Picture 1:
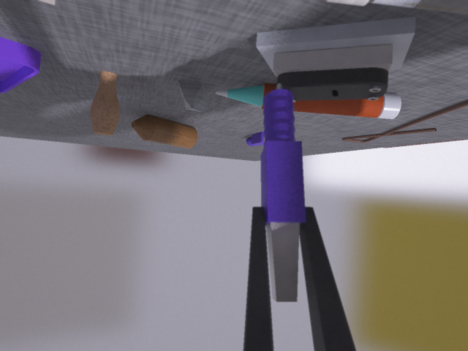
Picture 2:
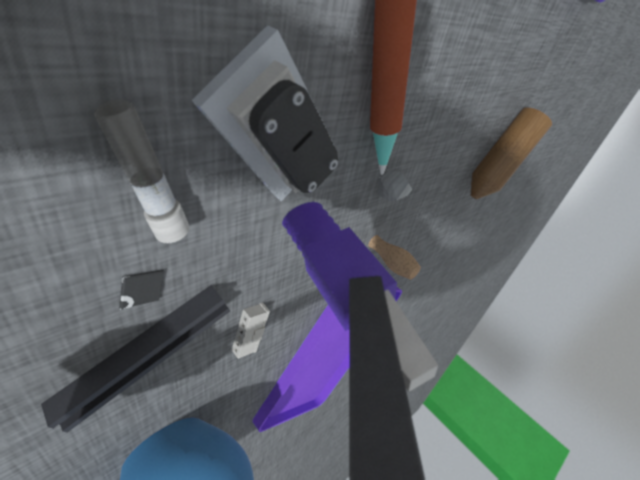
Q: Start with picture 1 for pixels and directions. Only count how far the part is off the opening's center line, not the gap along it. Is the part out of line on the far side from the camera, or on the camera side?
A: On the camera side, 16 mm.
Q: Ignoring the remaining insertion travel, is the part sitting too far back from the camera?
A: No.
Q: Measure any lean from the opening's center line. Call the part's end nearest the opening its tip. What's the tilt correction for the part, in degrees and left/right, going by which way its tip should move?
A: 6° right
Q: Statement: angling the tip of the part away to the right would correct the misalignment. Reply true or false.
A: true
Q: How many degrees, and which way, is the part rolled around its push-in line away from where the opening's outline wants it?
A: 22° clockwise.
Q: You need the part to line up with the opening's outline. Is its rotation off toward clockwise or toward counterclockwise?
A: It's off toward clockwise.
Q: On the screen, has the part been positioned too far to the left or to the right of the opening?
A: It has been positioned too far to the left.
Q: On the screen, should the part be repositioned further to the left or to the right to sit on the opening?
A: It should be repositioned further to the right.
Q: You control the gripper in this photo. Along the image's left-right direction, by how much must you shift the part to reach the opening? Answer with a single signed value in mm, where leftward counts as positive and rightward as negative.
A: -27 mm
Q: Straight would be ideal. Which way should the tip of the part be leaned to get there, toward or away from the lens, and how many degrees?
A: Toward the lens, 12°
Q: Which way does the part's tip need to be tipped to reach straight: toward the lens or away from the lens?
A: Toward the lens, by 12°.
